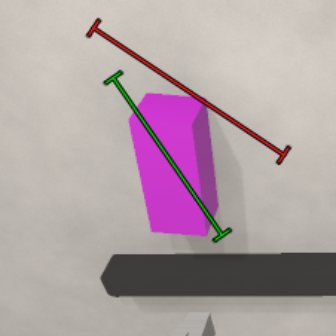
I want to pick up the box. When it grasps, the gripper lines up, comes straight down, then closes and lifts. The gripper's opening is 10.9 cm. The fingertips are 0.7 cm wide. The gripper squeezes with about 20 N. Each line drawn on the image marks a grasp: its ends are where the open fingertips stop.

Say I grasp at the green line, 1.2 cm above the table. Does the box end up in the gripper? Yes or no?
Yes
